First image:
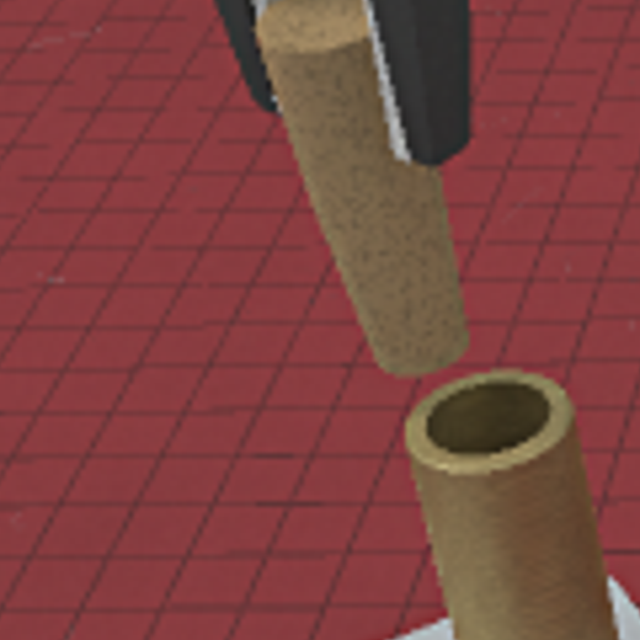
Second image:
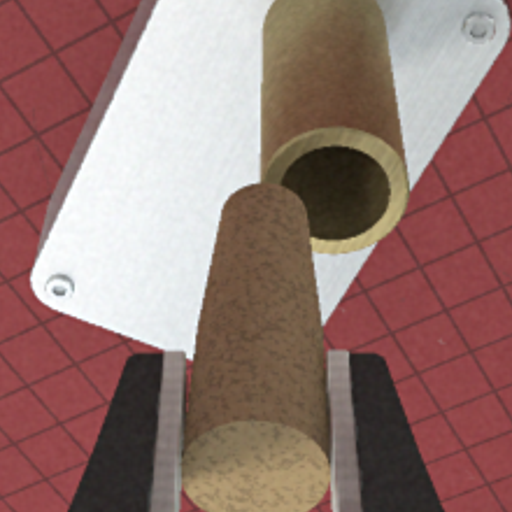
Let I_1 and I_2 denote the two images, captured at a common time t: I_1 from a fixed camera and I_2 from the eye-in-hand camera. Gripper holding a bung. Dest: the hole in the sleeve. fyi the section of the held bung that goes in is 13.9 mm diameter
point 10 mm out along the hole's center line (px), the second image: [337, 239]
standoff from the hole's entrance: 6 mm
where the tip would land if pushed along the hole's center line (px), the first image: [433, 393]
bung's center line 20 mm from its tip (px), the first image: [379, 200]
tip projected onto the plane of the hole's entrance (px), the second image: [264, 190]

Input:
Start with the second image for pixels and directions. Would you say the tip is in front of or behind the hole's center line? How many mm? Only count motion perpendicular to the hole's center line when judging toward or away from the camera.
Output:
in front, 1 mm

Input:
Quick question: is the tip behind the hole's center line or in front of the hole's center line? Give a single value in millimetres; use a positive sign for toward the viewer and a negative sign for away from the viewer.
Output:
1

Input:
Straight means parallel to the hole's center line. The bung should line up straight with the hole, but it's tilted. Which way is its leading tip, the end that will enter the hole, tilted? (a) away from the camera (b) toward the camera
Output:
b
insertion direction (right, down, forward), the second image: [0.01, -0.60, 0.80]
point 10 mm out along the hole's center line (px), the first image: [471, 345]
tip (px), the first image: [422, 347]
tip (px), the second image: [263, 218]
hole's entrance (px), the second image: [334, 194]
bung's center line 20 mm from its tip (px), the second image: [260, 324]

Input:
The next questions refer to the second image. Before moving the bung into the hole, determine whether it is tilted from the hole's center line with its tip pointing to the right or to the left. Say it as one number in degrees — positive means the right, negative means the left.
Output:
0.9
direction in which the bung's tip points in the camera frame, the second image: [0.02, -0.63, 0.78]
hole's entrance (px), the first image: [488, 417]

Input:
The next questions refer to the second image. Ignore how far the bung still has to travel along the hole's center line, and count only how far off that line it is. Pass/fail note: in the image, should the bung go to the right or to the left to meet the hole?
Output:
To the right
